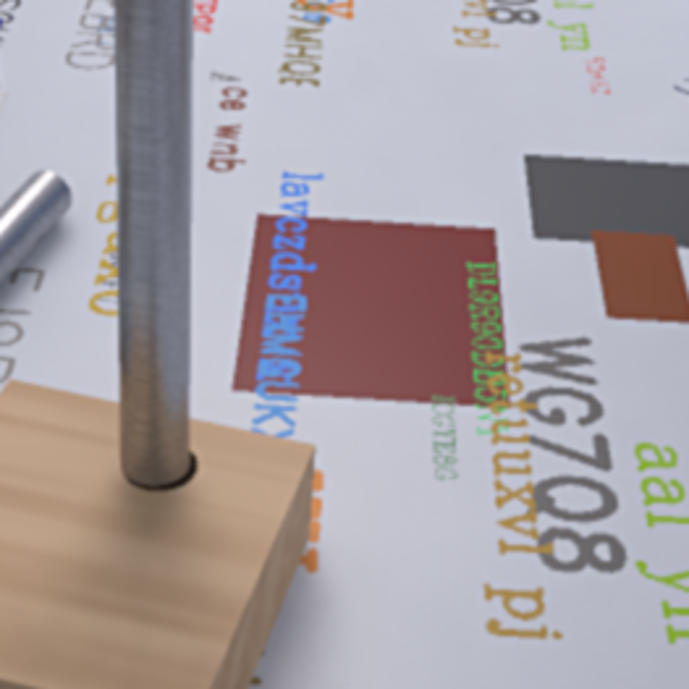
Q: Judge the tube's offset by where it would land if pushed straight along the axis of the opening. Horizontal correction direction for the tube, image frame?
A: right
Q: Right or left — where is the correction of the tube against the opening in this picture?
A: Right
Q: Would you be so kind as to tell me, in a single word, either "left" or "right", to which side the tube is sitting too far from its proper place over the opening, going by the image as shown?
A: left
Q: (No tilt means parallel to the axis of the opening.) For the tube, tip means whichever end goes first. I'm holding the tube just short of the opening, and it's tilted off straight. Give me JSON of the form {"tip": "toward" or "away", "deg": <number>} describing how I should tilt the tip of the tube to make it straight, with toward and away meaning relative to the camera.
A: {"tip": "away", "deg": 2}
